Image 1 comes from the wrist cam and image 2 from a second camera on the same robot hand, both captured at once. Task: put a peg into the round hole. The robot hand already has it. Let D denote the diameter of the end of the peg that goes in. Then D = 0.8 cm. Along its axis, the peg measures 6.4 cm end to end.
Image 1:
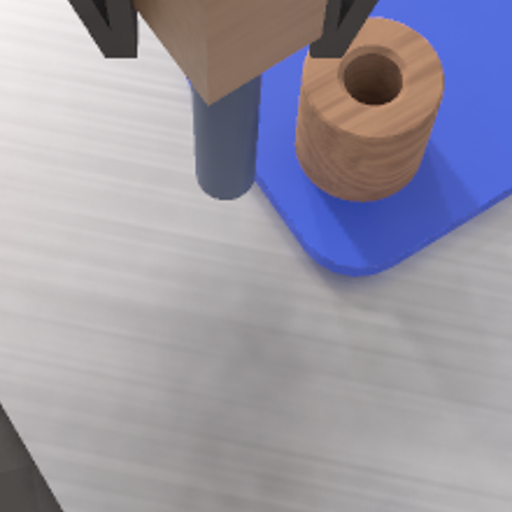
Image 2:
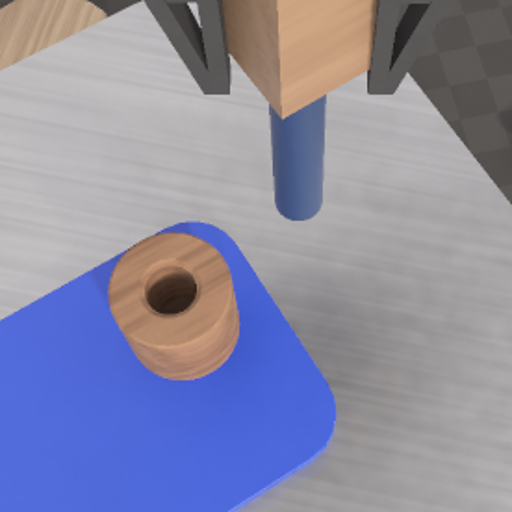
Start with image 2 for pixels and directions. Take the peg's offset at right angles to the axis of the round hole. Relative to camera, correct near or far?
Near
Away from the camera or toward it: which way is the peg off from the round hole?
away
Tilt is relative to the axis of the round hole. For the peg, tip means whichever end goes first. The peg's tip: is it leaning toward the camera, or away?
toward
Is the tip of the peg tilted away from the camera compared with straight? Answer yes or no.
no
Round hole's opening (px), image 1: (373, 76)
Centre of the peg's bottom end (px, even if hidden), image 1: (225, 174)
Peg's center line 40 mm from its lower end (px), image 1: (226, 21)
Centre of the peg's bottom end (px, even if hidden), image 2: (298, 201)
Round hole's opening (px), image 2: (170, 288)
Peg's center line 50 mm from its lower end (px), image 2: (296, 5)
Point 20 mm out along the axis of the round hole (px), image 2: (152, 240)
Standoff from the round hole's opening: 0 mm
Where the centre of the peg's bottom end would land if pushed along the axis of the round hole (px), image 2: (298, 201)
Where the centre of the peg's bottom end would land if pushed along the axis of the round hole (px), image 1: (225, 175)
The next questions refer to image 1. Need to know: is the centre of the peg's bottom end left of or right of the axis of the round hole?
Left
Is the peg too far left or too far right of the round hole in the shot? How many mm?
Left, 19 mm
